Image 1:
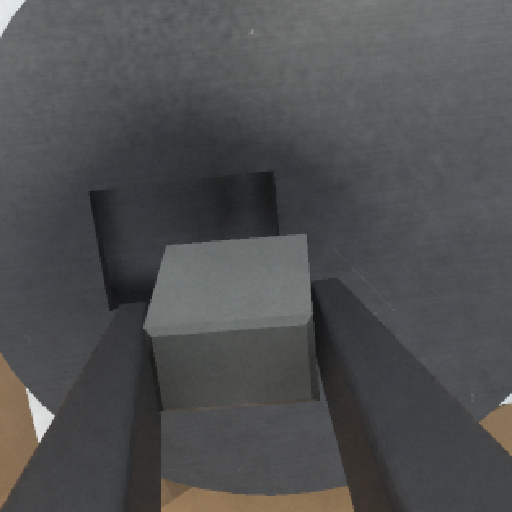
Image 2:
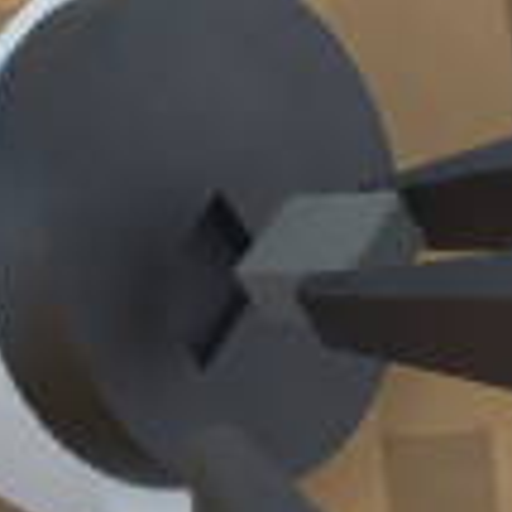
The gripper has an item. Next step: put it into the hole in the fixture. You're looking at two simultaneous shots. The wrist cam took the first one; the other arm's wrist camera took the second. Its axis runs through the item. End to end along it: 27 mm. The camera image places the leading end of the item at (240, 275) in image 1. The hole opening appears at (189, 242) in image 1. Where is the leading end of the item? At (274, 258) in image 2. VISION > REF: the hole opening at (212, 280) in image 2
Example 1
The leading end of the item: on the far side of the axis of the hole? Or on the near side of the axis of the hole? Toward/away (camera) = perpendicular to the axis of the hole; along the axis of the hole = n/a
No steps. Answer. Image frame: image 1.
far side
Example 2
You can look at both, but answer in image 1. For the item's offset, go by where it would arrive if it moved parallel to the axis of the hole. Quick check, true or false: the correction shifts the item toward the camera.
True
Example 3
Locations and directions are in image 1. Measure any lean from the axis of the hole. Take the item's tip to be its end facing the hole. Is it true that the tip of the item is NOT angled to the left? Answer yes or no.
yes
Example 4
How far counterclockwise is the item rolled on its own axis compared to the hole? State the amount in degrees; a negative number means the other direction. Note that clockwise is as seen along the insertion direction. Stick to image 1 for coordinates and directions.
0
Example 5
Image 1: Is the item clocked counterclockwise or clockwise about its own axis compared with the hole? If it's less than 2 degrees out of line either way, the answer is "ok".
ok
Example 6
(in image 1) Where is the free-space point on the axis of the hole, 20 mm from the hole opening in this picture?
(191, 296)
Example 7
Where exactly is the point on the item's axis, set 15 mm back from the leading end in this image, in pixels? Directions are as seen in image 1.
(236, 322)
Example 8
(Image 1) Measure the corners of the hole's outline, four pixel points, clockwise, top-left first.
(88, 191), (273, 170), (284, 290), (109, 310)
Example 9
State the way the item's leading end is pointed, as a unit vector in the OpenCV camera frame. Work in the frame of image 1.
[0.02, -0.43, 0.90]
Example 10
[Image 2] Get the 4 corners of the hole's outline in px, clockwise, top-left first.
(219, 188), (272, 268), (203, 373), (146, 292)
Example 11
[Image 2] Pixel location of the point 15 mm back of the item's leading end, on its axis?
(336, 257)
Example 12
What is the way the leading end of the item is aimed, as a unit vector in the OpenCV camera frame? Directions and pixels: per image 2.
[-0.60, -0.08, 0.79]
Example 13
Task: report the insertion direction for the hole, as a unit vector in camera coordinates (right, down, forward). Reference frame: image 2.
[-0.65, -0.01, 0.76]
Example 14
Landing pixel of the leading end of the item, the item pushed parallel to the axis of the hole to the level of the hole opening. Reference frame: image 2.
(236, 263)
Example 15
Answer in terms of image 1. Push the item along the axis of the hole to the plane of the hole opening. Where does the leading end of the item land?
(236, 251)
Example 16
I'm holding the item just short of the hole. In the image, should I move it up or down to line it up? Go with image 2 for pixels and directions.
down
